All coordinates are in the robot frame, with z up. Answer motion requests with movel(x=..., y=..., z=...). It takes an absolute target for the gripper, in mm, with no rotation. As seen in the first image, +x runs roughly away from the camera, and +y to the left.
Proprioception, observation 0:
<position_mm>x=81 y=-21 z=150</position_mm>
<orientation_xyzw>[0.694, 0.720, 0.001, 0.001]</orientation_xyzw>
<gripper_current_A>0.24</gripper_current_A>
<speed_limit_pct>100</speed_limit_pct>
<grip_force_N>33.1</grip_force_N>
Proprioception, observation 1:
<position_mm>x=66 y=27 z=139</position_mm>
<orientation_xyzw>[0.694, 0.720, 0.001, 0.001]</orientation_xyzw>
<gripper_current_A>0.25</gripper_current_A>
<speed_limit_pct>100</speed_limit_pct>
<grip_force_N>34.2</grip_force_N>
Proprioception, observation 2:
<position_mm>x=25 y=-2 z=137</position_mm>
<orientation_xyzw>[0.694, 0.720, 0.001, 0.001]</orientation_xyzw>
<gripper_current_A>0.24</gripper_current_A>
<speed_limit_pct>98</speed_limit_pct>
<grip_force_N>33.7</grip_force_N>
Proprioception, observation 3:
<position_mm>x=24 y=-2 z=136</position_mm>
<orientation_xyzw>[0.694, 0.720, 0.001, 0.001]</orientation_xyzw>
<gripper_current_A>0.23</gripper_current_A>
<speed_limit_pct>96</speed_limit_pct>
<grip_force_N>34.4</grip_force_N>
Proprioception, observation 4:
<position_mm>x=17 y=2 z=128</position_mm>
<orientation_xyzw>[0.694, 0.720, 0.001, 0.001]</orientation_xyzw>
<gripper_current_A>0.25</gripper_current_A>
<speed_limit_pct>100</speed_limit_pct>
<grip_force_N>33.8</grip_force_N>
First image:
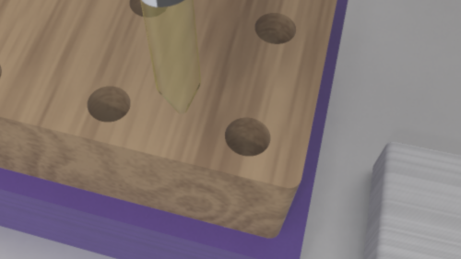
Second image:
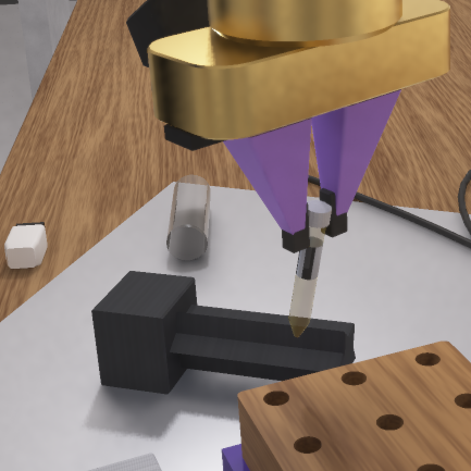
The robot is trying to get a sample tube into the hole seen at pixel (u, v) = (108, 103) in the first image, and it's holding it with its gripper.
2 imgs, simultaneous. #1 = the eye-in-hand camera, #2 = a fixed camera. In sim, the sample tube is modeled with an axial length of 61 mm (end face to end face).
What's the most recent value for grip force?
33.8 N

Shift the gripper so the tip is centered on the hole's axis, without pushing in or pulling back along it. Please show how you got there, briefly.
Now at x=17 y=2 z=128
Move by x=16 y=17 z=0
x: 17 + 16 = 33
y: 2 + 17 = 19
z: 128 + 0 = 128
Final answer: movel(x=33, y=19, z=128)

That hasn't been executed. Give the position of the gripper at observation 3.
x=24 y=-2 z=136
